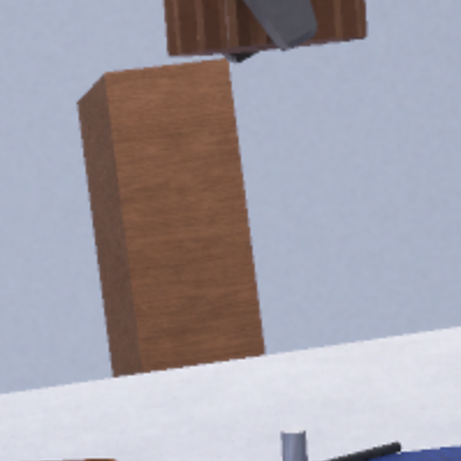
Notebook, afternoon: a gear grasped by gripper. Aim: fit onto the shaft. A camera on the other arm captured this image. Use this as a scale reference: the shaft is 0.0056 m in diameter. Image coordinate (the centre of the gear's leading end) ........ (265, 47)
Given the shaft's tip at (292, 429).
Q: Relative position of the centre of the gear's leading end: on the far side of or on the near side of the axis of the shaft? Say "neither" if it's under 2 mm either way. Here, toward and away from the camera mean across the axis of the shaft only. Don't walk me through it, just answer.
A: neither

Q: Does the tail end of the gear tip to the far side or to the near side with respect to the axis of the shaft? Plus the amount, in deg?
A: 0.6 degrees to the near side

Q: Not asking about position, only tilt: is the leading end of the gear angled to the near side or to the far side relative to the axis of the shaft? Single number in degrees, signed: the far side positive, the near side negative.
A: 0.6

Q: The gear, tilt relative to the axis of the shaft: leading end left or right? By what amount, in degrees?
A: 0.1 degrees left

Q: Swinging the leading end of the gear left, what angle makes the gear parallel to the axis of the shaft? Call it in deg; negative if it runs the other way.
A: -0.1
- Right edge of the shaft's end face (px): (305, 429)
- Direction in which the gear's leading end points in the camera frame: [0.09, 0.99, 0.12]
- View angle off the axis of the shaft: 73.5 degrees
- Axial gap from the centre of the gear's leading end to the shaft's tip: 84.5 mm
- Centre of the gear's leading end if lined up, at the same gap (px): (265, 47)
